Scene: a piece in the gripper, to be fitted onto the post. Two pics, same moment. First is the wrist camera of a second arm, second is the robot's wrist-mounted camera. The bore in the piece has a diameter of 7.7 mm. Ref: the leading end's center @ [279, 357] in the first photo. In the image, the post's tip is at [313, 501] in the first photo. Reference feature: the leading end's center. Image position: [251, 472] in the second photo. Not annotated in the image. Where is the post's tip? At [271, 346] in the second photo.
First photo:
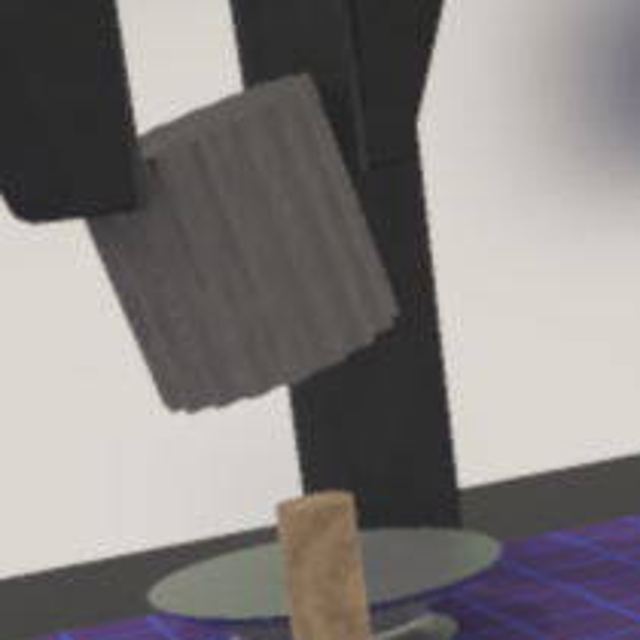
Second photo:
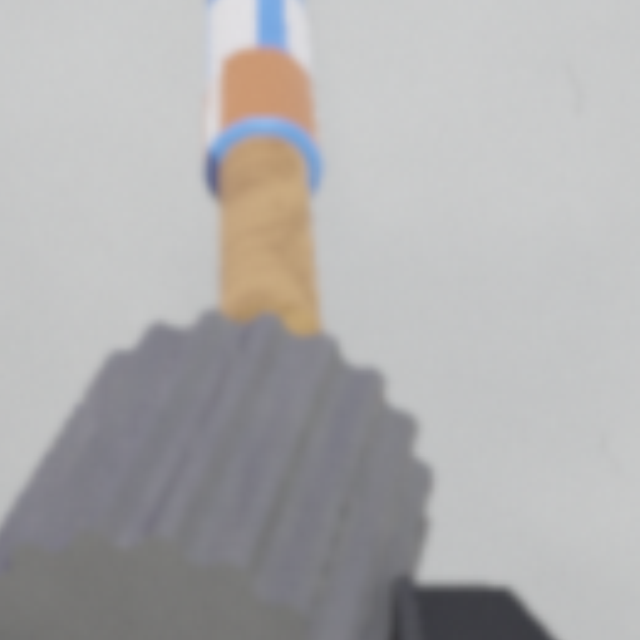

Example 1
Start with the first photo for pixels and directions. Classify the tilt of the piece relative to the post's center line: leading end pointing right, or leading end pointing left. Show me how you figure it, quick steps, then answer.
Leading end at [279, 357]
20 mm back along its center line: [195, 149]
If it were straight, that would be at [248, 132]
The difference has a component of 53.9 px left
At about 11.27 px/mm, that's 53.9 / 11.27 = 4.8 mm
Its tail end leans asin(4.8 / 20) = 14° that way, so its leading end points right
Answer: Right

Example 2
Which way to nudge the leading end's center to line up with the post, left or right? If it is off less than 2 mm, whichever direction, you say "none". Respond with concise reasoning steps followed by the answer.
Leading end at [279, 357], post at [313, 501]
Gap along the axis ≈ 13.9 mm
Pushed straight on, it lands at [300, 504]
Its miss has a component of 13.6 px left
Scale that way ≈ 10.6 px/mm
Offset = 13.6 / 10.6 = 1.3 mm
Answer: none

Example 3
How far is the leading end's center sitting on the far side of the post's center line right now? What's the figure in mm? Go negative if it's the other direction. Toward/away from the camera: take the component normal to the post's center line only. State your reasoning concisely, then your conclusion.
The first photo: leading end at [279, 357], post at [313, 501]
The second photo: leading end at [251, 472], post at [271, 346]
Let g be the gap along the axis, d the offset away from the first photo's camera, and s the offset to the right in the first photo
s ≈ -1.3 mm
In the first photo it looks 13.5 mm out along the axis: 0.98 g + 0.18 d = 13.5
In the second photo it looks 7.7 mm out along the axis: 0.57 g - 0.6 d + 0.56 s = 7.7
Solving: g = 13.9 mm, d = -0.8 mm
Answer: -0.8

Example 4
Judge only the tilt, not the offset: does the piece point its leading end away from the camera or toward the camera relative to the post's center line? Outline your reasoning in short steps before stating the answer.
If it were straight, the piece would be seen about 84° from end-on
It's seen about 77° from end-on
Its tail end leans 84 - 77 = 7° toward the camera, so its leading end points away from the camera
Answer: Away
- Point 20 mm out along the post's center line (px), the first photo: [284, 287]
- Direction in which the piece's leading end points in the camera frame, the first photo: [0.38, 0.84, 0.38]
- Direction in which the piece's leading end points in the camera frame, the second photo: [0.19, -0.34, 0.92]
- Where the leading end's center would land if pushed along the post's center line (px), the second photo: [248, 345]
